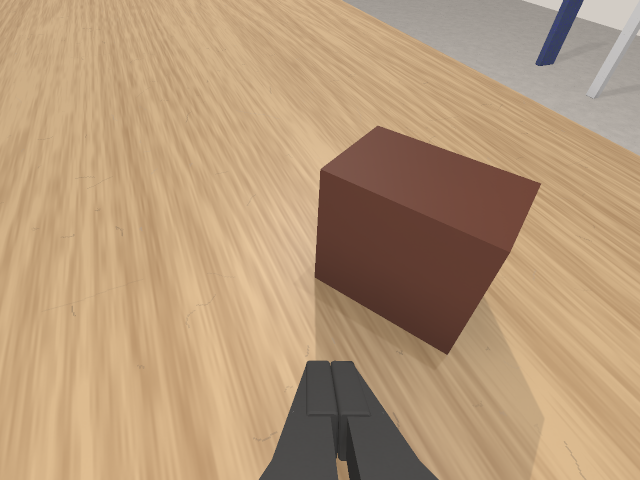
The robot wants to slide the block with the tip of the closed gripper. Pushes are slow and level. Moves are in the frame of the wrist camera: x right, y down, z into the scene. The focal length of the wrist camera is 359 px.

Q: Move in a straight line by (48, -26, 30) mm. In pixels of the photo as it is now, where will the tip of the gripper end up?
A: (432, 295)

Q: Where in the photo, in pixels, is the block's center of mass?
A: (411, 237)

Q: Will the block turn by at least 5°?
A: Yes.
